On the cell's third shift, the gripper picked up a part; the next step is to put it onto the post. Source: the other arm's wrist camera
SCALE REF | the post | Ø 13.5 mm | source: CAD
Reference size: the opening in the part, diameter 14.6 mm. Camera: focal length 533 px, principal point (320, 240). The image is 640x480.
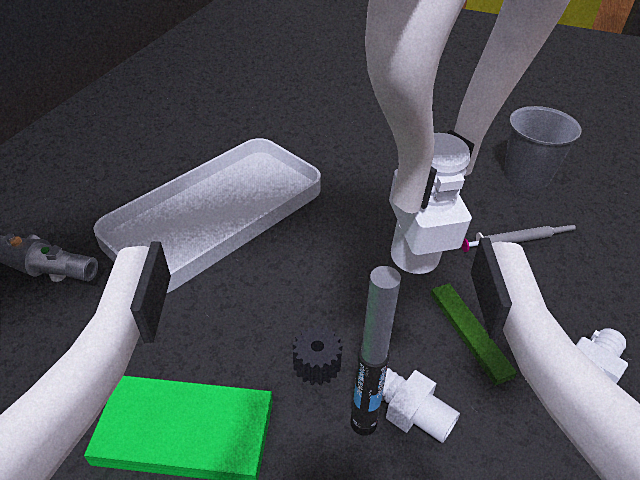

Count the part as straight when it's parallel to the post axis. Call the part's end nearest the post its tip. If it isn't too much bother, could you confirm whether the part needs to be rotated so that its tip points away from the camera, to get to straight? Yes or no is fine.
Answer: No
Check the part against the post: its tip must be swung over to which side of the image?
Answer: Right
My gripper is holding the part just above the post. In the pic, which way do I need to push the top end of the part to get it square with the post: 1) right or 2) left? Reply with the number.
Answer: 2
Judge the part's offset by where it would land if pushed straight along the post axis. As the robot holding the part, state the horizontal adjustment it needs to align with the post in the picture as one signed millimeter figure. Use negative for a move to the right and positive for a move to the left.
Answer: +10.8 mm
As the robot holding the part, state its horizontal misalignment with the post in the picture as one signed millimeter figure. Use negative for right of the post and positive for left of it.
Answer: -10.8 mm
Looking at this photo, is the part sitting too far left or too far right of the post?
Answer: It's sitting too far right.
